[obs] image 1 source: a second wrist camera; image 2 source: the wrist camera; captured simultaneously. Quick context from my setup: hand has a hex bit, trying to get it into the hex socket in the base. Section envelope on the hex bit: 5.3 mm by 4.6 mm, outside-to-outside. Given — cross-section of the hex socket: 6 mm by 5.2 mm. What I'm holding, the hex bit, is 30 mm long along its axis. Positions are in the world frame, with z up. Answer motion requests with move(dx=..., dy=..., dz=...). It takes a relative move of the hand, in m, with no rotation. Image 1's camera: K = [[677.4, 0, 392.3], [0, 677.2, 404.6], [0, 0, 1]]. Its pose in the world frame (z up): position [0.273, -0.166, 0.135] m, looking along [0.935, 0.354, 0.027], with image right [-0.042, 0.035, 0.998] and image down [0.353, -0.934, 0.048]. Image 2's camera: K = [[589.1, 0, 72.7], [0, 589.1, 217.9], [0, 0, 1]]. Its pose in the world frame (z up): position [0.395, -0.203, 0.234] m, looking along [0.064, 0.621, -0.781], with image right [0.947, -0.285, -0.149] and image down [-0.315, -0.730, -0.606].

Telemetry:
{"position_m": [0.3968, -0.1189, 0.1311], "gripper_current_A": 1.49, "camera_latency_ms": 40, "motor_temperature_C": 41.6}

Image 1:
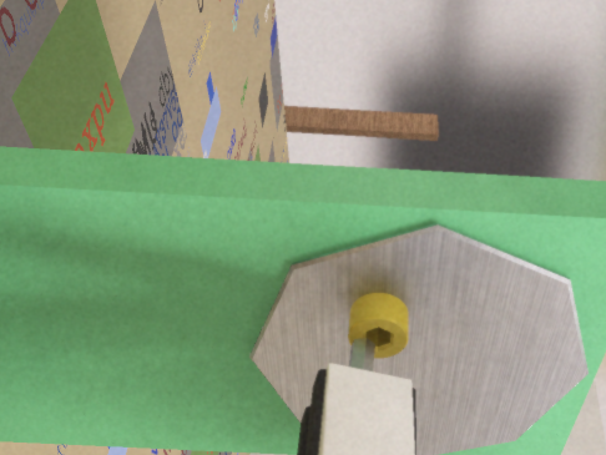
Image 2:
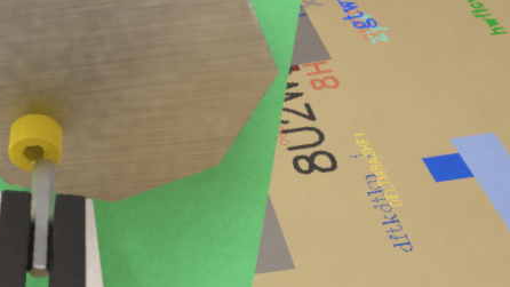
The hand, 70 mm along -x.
move(dx=-0.0700, dy=0.0000, dz=0.0000)
